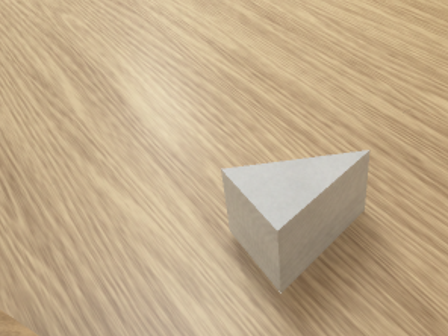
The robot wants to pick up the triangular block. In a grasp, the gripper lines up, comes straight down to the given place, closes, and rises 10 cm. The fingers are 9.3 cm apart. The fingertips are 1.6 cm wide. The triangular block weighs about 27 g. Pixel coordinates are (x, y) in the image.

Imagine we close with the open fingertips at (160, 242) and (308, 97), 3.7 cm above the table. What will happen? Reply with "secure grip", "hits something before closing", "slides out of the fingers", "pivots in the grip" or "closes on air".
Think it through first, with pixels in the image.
Way in: clear.
Between the pads: nothing. They close 0.7 cm short of it.
Answer: closes on air
